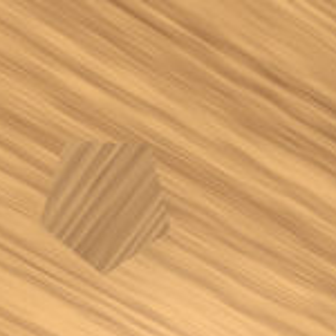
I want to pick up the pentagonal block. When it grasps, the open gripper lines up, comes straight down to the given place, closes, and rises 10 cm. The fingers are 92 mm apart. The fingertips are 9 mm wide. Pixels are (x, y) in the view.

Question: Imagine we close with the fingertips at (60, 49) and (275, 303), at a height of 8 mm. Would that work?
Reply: No
